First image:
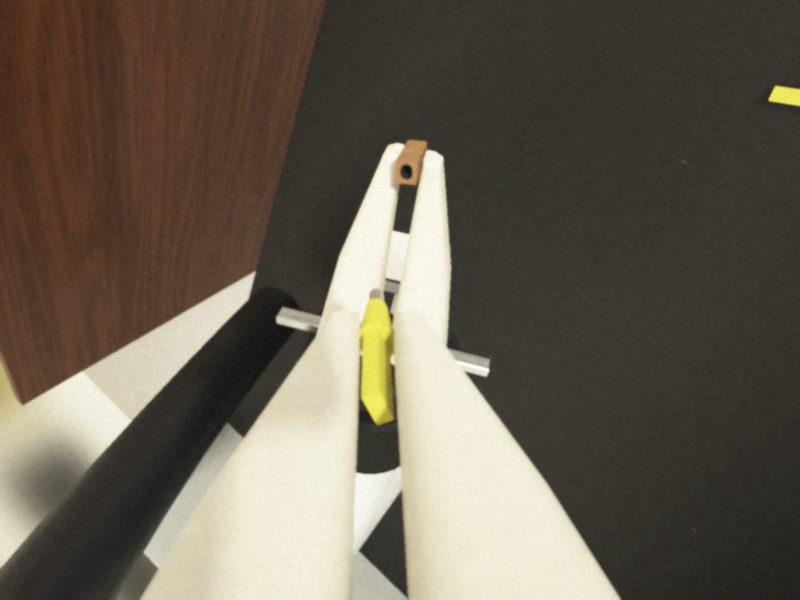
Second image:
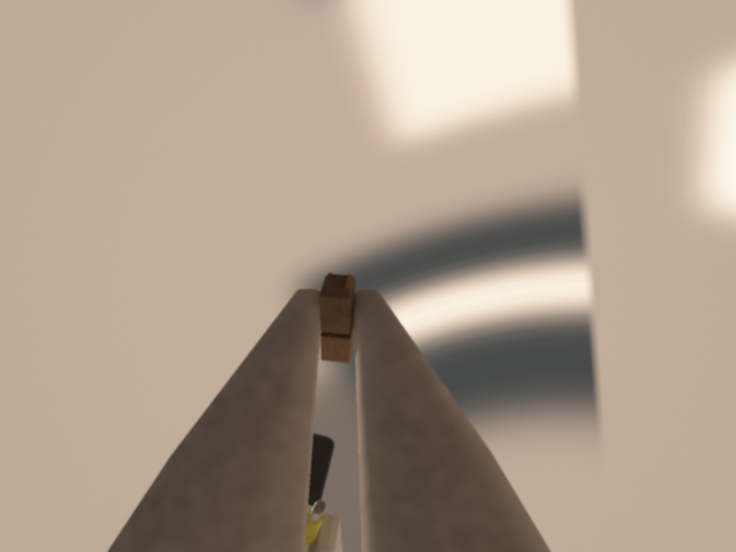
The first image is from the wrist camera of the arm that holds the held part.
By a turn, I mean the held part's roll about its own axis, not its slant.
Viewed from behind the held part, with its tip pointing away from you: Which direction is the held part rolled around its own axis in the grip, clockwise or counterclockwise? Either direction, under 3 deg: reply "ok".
counterclockwise
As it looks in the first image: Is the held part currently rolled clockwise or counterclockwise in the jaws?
counterclockwise
